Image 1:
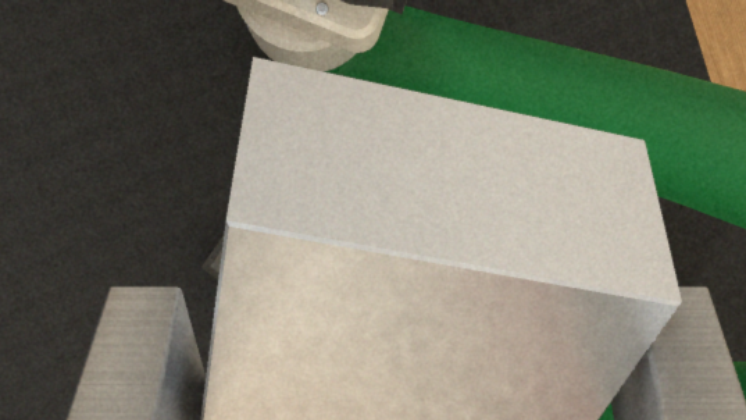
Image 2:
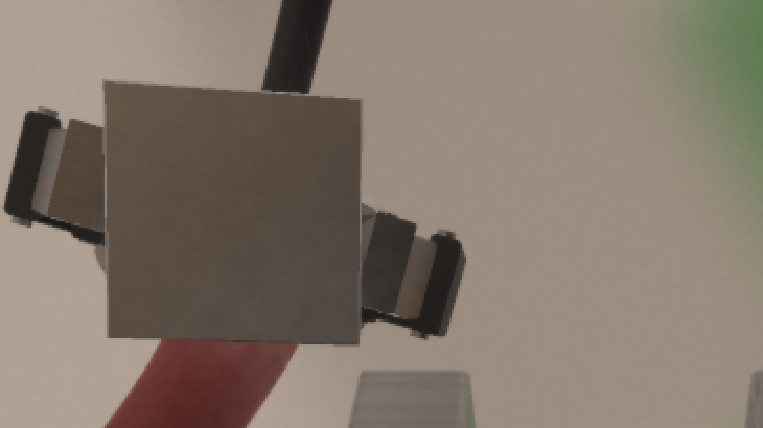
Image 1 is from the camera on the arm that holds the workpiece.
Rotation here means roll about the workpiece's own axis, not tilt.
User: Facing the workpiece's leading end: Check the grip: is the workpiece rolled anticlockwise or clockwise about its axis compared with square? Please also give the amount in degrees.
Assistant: anticlockwise, 14°
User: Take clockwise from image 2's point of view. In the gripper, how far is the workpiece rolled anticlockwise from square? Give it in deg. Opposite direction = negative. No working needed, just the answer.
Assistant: 14
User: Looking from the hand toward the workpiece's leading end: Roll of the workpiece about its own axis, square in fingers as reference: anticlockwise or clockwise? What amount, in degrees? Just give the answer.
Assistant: clockwise, 14°
